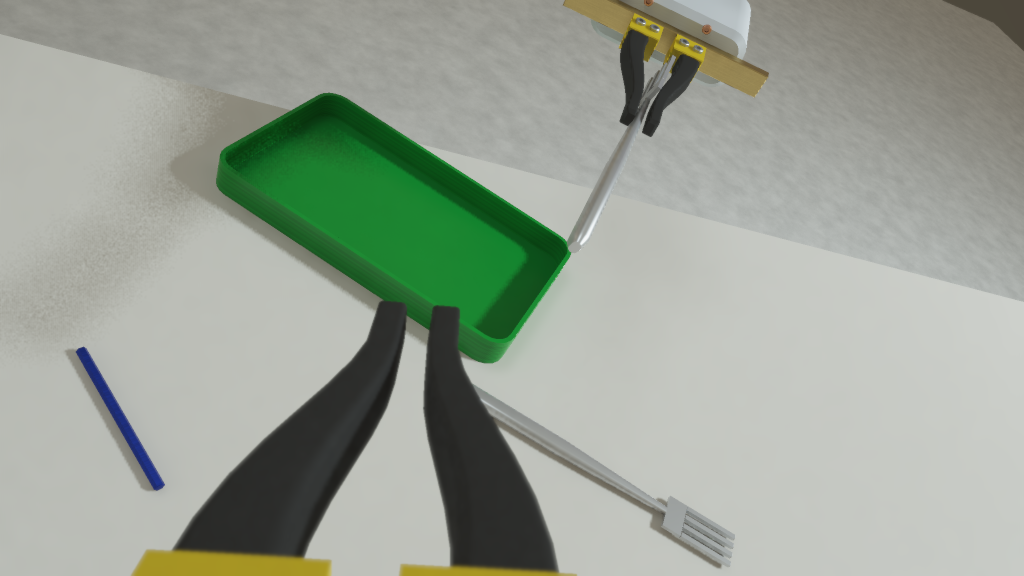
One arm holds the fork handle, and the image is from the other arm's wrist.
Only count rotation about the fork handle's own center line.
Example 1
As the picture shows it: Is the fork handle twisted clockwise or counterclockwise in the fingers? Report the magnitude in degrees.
Clockwise, 15 degrees
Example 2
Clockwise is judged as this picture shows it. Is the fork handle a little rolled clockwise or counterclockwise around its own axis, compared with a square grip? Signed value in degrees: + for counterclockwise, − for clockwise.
-15
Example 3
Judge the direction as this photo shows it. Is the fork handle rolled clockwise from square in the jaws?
Yes
